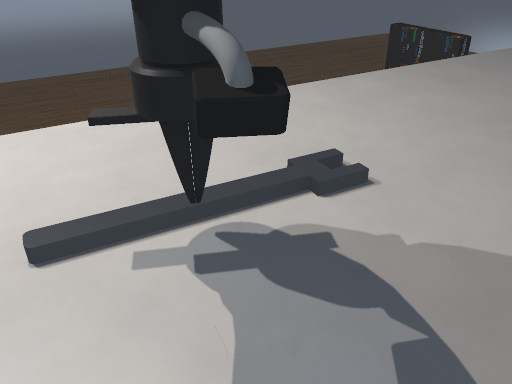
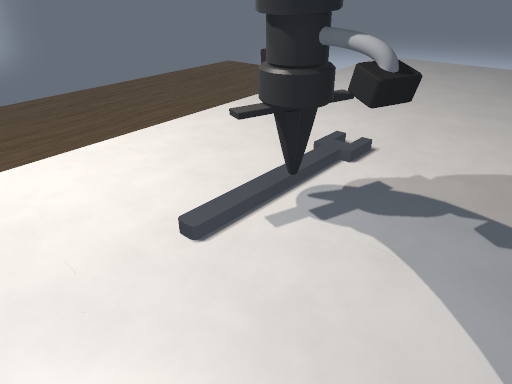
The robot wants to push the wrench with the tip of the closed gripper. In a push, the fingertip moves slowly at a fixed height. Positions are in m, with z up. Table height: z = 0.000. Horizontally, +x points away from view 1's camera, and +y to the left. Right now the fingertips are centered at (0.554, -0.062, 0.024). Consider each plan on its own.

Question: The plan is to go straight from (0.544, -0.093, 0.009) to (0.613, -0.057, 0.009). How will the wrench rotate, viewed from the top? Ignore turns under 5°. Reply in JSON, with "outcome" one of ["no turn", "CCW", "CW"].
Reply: {"outcome": "CW"}

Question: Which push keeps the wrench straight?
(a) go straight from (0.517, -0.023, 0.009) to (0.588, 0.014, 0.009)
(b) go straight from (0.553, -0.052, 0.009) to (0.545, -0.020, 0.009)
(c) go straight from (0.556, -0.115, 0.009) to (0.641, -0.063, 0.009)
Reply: (b)

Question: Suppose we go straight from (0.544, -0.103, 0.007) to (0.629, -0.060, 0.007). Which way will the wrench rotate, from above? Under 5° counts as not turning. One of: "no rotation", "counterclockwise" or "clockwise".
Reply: clockwise

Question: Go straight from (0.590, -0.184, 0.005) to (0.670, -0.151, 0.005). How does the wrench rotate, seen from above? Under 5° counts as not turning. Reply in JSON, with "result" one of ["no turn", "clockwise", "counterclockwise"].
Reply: {"result": "counterclockwise"}

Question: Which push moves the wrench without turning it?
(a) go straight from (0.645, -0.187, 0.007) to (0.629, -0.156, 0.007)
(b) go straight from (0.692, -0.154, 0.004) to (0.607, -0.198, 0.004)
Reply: (a)

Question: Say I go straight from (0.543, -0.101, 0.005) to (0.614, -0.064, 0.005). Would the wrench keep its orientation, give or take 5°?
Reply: No

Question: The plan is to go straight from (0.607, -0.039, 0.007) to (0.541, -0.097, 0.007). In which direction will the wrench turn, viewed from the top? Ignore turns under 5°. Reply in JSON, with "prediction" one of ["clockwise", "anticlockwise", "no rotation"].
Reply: {"prediction": "anticlockwise"}

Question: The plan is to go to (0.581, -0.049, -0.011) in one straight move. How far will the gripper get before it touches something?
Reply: About 0.015 m

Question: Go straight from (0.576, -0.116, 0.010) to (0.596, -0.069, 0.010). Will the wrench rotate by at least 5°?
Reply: No

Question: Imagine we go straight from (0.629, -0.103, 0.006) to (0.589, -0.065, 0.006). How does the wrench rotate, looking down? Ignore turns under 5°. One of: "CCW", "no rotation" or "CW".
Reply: no rotation
